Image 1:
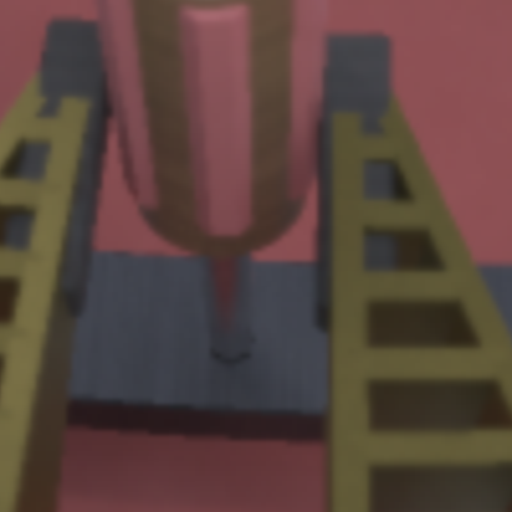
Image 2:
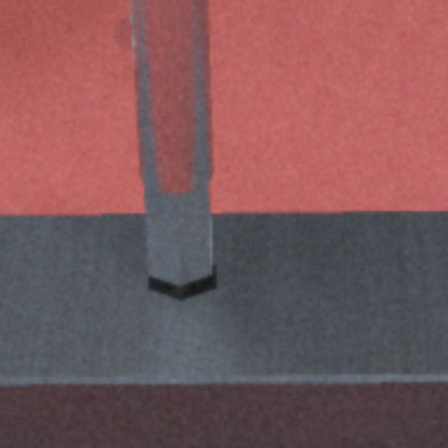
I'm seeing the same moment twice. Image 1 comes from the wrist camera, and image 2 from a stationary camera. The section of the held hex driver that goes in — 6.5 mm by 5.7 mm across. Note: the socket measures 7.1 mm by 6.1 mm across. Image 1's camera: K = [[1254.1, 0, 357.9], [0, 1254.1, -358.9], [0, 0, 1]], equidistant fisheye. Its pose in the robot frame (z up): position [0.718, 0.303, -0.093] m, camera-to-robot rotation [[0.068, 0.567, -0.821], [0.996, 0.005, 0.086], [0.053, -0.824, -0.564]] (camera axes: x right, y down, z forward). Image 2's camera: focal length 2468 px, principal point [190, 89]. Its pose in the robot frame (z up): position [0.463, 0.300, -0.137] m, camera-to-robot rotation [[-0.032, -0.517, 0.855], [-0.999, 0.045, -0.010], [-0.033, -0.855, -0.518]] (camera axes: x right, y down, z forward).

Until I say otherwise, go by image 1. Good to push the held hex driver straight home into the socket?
Yes. It's lined up and straight, so push it straight in.
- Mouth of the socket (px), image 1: [230, 344]
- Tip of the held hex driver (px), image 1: [231, 341]
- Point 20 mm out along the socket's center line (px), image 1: [226, 285]
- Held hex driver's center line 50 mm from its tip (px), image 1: [220, 167]
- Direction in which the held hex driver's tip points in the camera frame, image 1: [-0.05, 0.82, 0.57]
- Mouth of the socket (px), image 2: [182, 277]
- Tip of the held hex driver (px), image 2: [180, 267]
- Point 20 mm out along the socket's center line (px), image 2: [174, 85]
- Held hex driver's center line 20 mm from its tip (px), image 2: [172, 73]
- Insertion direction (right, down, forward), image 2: [0.03, 0.85, 0.52]
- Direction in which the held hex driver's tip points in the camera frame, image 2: [0.03, 0.86, 0.51]
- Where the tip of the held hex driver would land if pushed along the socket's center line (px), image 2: [181, 277]
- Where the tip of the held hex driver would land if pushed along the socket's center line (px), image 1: [231, 344]
